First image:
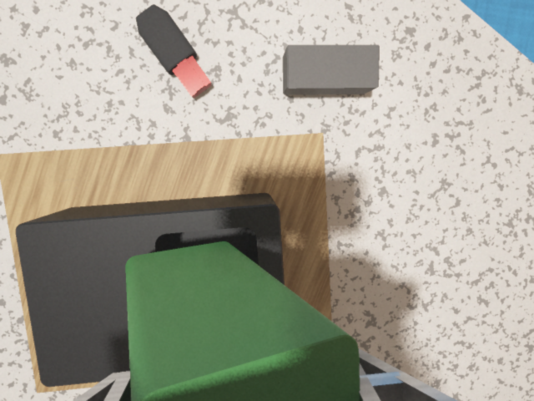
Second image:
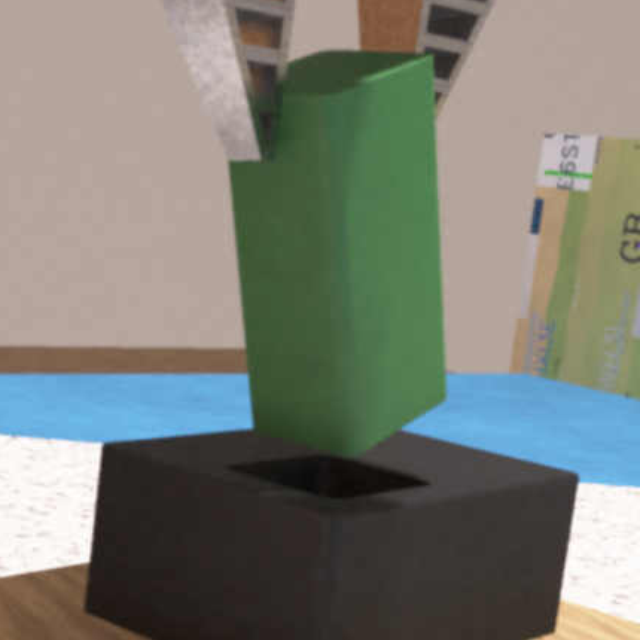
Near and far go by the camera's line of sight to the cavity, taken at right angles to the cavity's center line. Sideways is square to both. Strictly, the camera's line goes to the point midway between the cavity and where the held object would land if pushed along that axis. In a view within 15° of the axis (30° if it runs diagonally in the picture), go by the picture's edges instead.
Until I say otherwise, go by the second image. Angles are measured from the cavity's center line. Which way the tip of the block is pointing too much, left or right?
It points too much to the right.
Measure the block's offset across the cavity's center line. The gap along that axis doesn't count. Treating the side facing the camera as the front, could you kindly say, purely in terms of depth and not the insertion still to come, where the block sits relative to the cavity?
Behind it
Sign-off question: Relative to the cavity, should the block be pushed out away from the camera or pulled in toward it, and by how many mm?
In toward the camera, 7 mm
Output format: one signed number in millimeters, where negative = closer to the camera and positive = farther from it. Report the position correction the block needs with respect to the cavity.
-7
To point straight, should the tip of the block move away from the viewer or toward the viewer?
toward
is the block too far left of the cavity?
no
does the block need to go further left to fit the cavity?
yes
